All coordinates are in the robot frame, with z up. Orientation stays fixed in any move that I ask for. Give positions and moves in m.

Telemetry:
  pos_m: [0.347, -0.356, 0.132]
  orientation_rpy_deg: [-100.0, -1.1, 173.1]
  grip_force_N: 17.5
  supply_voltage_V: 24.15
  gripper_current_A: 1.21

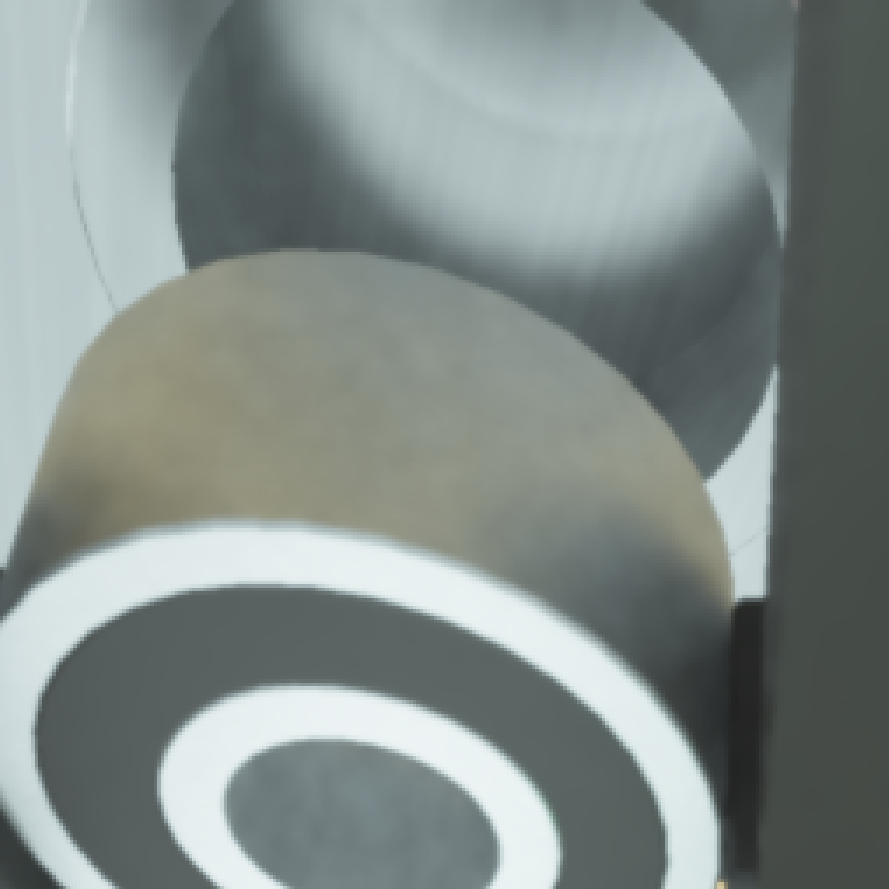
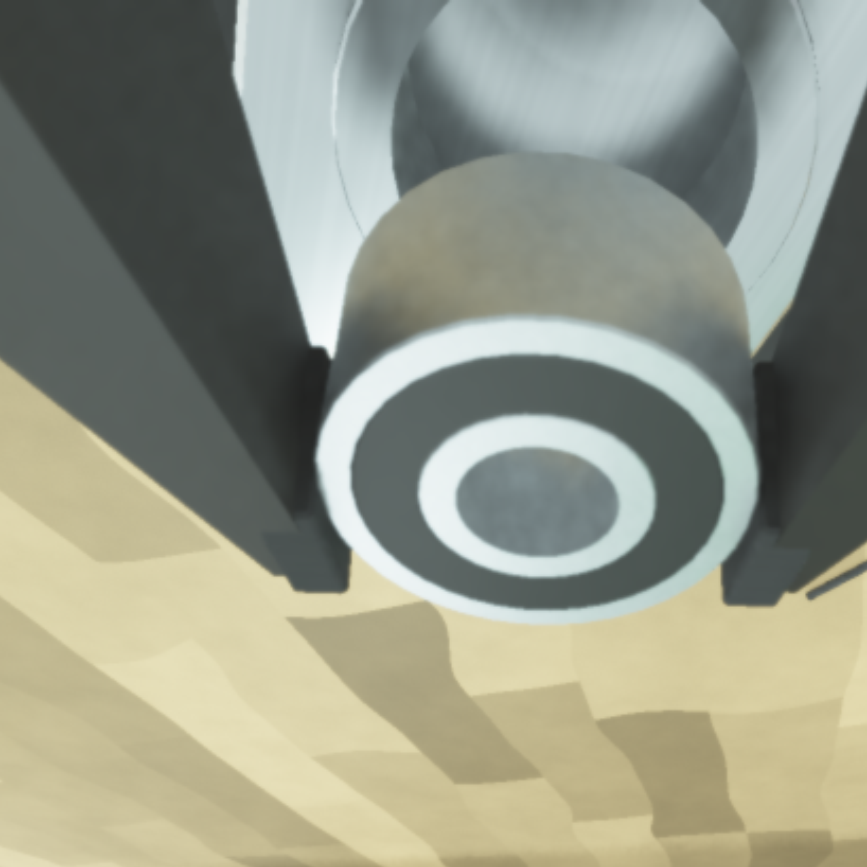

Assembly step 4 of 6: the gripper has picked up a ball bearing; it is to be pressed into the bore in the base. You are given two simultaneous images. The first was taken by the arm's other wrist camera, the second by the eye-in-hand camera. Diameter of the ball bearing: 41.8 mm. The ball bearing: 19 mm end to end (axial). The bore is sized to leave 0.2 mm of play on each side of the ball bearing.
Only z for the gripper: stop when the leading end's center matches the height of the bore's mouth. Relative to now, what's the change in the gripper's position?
[0.000, 0.000, -0.029]
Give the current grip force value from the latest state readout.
17.5 N
